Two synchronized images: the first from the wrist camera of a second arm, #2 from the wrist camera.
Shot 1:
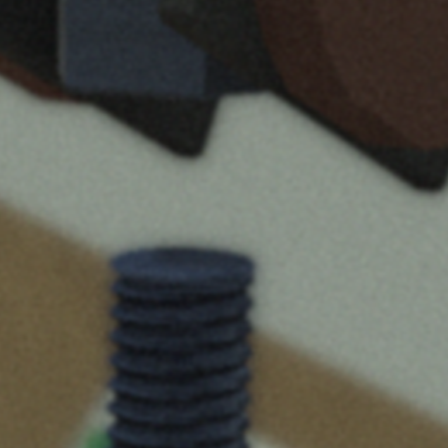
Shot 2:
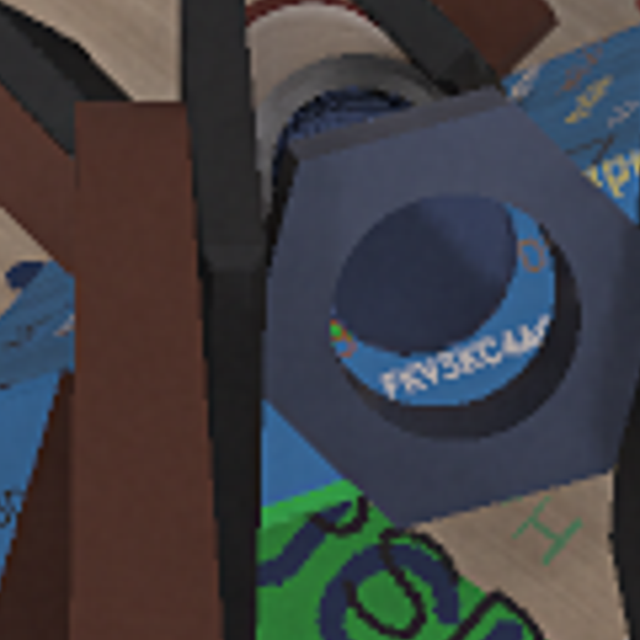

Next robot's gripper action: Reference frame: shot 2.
It's lined up and straight, so slide it straight on.
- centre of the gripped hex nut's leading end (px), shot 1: (188, 82)
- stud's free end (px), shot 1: (182, 258)
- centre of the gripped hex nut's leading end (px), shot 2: (436, 289)
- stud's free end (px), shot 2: (413, 254)
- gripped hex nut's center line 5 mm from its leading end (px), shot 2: (450, 310)
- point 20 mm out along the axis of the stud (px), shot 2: (468, 337)
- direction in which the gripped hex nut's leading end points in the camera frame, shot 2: [-0.01, -0.09, 1.00]
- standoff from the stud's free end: 9.0 mm
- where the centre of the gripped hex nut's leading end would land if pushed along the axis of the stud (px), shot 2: (413, 254)
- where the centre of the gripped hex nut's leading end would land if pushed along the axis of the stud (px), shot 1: (182, 258)

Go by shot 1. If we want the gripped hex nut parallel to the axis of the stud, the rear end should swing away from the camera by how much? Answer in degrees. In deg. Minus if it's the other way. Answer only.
0
